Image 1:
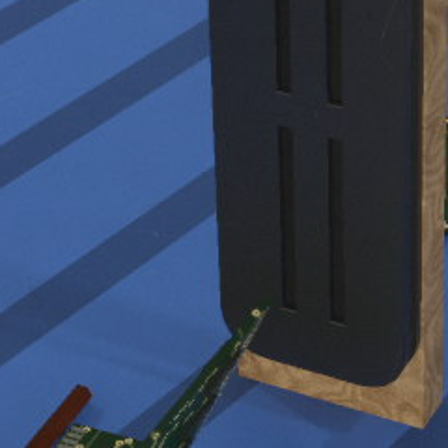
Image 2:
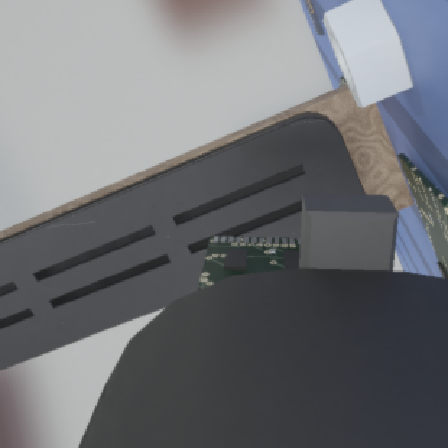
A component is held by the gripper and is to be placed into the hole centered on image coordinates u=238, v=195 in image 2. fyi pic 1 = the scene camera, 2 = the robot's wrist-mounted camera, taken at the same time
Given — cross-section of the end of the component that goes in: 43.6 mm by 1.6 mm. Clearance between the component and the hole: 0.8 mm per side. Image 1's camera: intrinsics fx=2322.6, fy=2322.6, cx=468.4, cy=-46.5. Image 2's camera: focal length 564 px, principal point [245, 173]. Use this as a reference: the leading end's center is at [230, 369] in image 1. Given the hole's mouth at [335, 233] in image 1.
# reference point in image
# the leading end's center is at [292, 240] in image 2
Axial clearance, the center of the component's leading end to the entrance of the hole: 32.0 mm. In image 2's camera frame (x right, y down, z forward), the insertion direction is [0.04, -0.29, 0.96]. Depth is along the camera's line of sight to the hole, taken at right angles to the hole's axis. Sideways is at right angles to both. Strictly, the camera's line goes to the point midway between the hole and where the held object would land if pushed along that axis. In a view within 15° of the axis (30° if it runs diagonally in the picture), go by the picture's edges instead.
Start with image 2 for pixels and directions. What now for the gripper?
Twist the component 25° counterclockwise, as seen from its tail end. Move the component 16.1 mm left and 1.0 mm to the near side. Then push it straight in.
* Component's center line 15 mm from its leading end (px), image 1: [192, 414]
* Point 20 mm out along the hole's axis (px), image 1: [290, 287]
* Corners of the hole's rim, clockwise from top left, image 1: [327, 138], [341, 141], [343, 325], [329, 321]
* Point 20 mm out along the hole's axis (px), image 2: [234, 218]
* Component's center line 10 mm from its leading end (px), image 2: [294, 256]
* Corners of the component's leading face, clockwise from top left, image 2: [211, 235], [373, 240], [373, 245], [211, 241]
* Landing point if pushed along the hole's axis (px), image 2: [288, 199]
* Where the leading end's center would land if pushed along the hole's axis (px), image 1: [303, 281]
